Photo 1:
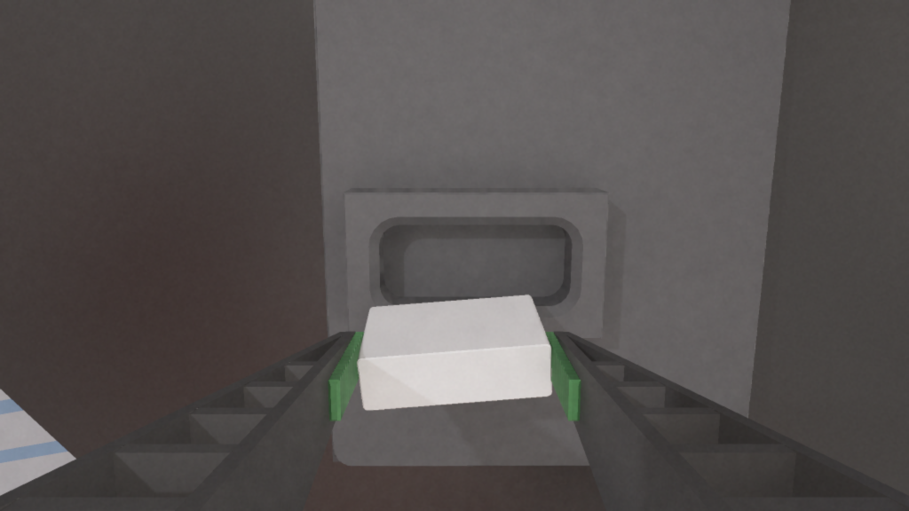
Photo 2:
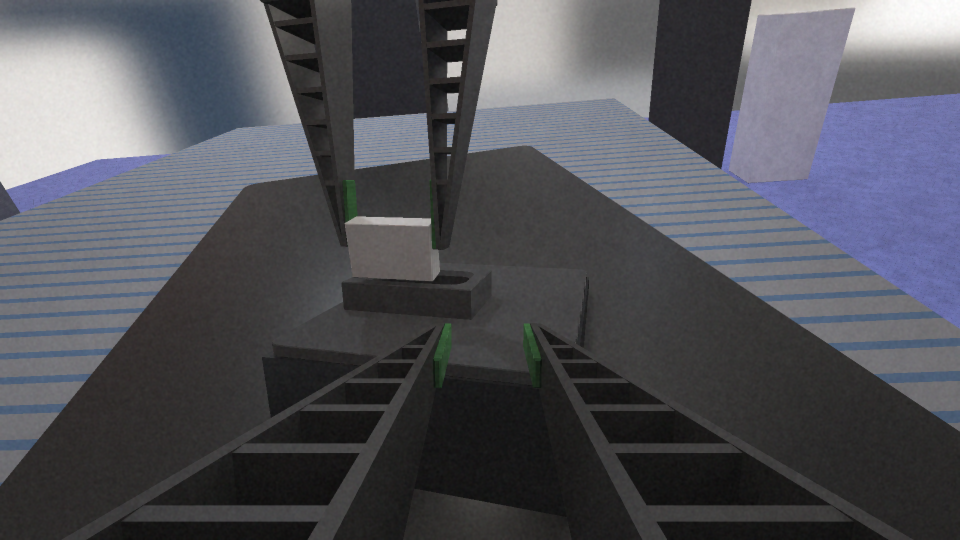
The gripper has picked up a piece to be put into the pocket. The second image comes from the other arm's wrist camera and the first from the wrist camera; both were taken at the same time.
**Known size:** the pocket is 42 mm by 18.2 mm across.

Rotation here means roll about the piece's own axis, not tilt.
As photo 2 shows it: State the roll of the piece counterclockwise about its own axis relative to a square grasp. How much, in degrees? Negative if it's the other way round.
4
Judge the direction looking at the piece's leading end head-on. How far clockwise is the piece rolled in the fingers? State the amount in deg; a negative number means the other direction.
4
